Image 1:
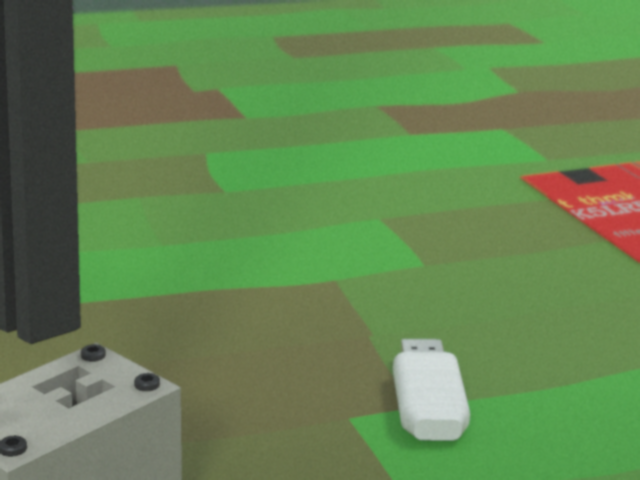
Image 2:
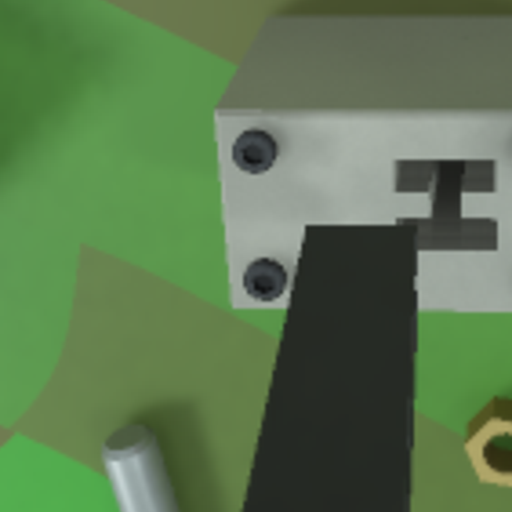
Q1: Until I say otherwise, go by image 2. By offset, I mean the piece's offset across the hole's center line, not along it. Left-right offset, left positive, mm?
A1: 8.7 mm
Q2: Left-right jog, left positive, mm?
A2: -8.7 mm
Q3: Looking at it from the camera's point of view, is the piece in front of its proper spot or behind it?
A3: behind
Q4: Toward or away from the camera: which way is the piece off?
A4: Away from the camera
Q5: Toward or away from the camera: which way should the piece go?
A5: Toward the camera
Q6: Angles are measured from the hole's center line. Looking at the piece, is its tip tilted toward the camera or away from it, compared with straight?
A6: away
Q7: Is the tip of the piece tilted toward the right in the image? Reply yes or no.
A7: no
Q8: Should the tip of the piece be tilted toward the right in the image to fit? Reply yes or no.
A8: yes
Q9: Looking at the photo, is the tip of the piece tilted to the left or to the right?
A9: To the left.
